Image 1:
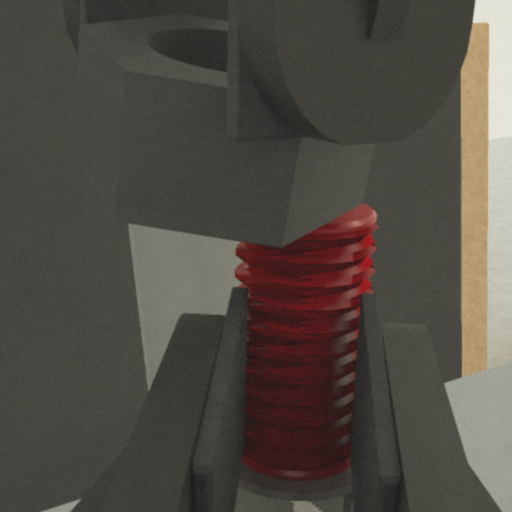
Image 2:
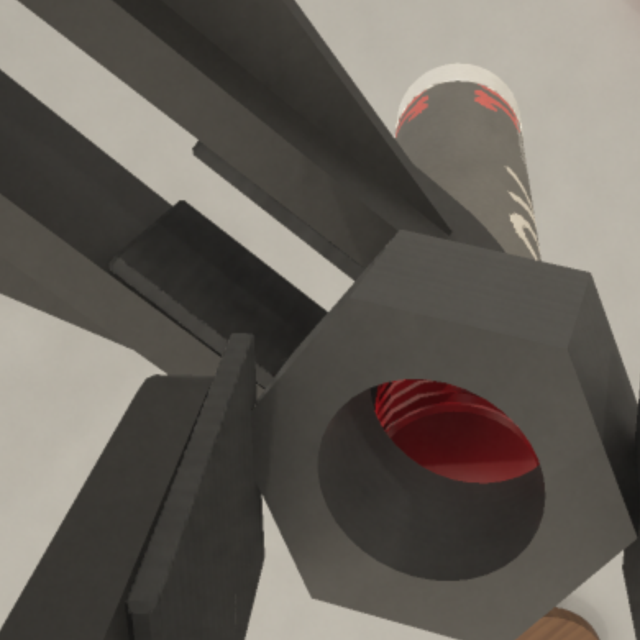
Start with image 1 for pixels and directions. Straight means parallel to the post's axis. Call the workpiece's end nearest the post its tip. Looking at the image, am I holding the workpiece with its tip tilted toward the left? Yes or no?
Yes
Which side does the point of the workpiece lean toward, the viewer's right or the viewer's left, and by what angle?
The viewer's left, 6.4°
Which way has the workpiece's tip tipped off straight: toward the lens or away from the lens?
Away from the lens, by 10.3°.
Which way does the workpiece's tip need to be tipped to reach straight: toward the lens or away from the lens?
Toward the lens, by 10.3°.
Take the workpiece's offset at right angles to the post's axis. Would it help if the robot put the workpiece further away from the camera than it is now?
Yes
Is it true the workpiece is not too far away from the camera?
Yes
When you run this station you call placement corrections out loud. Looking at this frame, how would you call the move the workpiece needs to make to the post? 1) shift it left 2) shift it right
2
